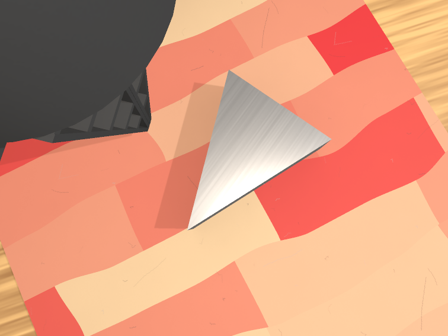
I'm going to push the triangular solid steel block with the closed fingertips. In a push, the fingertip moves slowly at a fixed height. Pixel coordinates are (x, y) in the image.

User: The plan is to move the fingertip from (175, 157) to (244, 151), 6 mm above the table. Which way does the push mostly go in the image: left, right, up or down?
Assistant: right

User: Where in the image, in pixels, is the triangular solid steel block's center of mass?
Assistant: (248, 149)

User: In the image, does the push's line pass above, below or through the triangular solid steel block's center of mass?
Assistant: Through it

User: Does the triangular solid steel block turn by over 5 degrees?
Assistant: No
